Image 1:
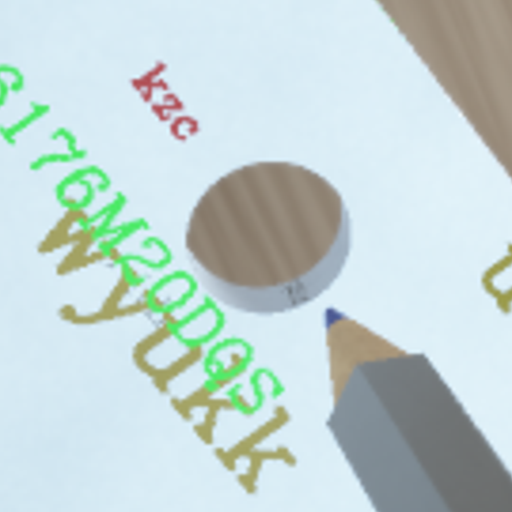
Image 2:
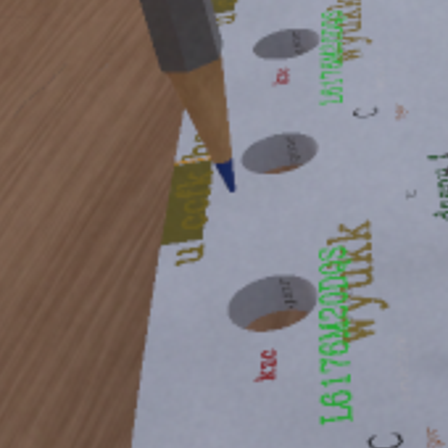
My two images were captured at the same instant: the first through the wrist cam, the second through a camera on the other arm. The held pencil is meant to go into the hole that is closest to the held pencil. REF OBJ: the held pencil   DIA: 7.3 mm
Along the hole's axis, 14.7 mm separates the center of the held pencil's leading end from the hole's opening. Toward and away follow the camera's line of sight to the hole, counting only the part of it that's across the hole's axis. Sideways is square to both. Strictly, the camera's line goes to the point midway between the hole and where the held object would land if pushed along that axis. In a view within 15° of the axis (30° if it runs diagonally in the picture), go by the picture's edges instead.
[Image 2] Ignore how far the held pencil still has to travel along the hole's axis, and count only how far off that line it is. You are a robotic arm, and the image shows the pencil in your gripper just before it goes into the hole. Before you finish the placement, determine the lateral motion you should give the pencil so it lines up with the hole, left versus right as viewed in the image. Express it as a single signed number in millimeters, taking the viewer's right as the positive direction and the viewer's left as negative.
+1.5 mm
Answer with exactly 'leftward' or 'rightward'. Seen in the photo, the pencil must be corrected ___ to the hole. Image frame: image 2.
rightward
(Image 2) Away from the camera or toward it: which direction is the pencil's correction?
Toward the camera.
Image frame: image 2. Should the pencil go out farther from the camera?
No
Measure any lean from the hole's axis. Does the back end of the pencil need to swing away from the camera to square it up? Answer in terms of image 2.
No
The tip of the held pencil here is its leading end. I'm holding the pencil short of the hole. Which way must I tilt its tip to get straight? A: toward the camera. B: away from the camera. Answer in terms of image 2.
B
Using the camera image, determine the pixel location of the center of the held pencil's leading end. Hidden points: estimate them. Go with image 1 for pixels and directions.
(330, 313)
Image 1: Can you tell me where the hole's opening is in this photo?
(269, 238)
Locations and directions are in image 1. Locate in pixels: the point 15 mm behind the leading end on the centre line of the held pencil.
(388, 404)
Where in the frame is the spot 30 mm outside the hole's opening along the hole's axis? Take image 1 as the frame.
(326, 415)
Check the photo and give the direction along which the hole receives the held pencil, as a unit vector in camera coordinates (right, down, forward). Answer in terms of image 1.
[-0.33, -0.26, 0.91]
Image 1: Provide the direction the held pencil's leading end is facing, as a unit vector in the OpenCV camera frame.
[-0.41, -0.24, 0.88]
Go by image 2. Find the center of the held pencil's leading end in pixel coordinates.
(232, 190)
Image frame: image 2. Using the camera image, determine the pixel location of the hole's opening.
(272, 302)
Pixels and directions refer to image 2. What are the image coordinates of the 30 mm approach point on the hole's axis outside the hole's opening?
(220, 68)
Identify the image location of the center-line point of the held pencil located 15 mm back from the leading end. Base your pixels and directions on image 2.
(195, 68)
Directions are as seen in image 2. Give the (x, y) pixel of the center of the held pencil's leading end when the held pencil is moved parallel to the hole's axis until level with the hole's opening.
(258, 298)
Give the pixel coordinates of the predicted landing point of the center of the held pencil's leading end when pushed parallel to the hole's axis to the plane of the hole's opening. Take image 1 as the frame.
(302, 235)
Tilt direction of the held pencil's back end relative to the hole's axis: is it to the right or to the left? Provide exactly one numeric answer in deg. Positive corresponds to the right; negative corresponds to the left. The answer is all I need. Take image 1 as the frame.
+4.9
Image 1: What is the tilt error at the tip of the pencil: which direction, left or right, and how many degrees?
Left, 4.9°
